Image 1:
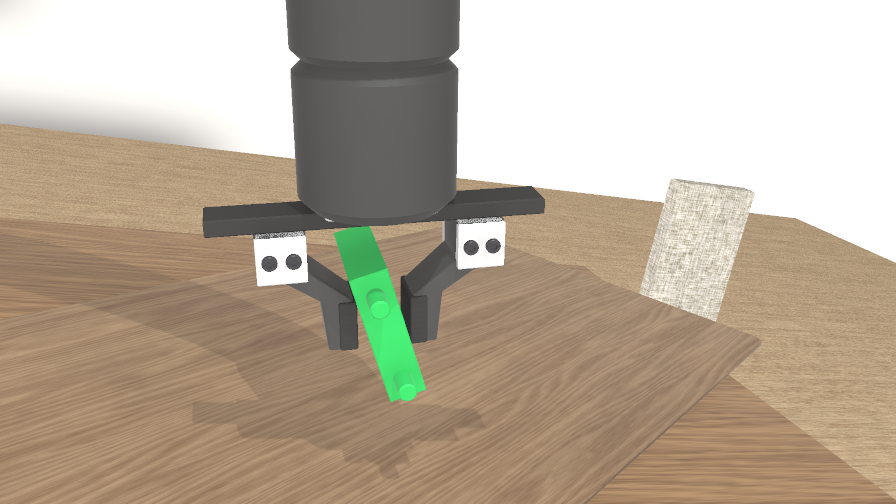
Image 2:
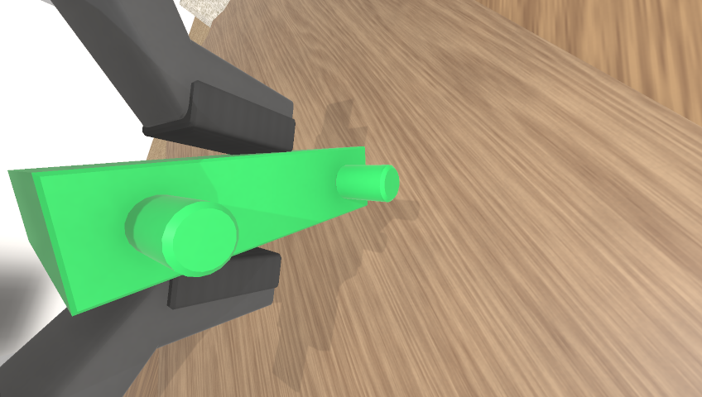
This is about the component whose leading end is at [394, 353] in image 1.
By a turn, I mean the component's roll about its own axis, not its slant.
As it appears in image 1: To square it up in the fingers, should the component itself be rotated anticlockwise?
No

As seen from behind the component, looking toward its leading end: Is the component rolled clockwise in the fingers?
Yes
